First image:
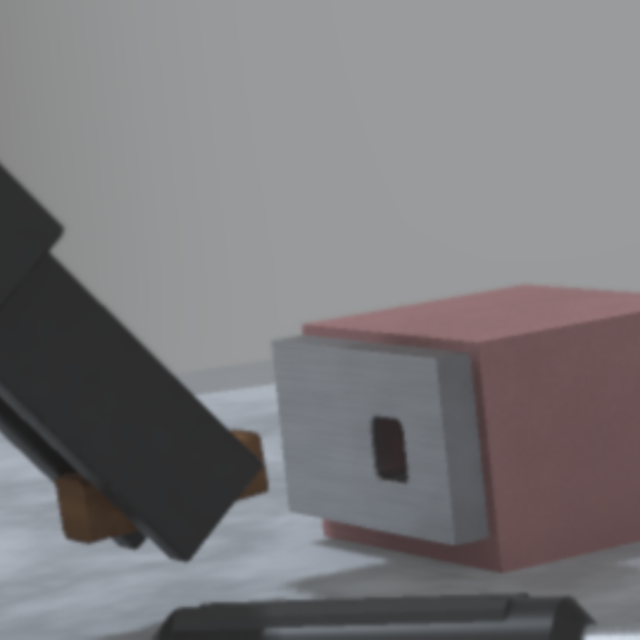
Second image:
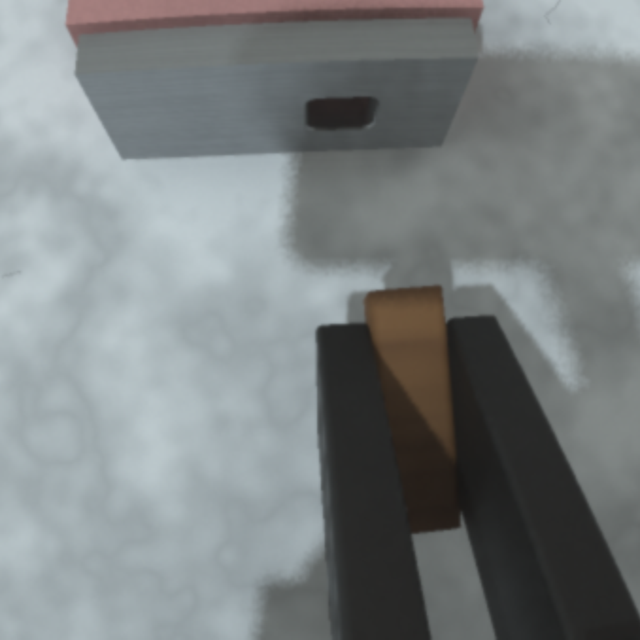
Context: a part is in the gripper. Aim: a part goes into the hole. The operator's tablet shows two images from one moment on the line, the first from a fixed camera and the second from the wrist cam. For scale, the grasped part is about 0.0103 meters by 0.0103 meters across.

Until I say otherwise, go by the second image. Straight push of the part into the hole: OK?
No. Tilt the part's tail end 3.8° nearer to the camera, pivoting on its tip. Shift the part 7 mm to the left and 3 mm further from the camera. Then push it straight in.
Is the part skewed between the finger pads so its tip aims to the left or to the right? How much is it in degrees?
left, 1.4°
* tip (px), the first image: [250, 460]
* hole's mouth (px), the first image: [388, 450]
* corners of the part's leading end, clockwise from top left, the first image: [229, 428], [260, 432], [270, 493], [239, 488]
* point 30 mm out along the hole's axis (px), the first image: [236, 481]
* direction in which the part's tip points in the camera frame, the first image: [0.81, -0.15, 0.56]
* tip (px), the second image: [401, 293]
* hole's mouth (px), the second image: [341, 114]
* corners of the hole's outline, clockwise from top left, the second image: [306, 99], [378, 97], [372, 128], [306, 130]
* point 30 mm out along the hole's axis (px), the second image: [353, 298]
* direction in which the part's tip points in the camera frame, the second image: [-0.06, -0.95, 0.30]
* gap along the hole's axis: 30 mm
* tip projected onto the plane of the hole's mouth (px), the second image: [384, 101]
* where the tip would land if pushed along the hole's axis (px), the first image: [405, 429]
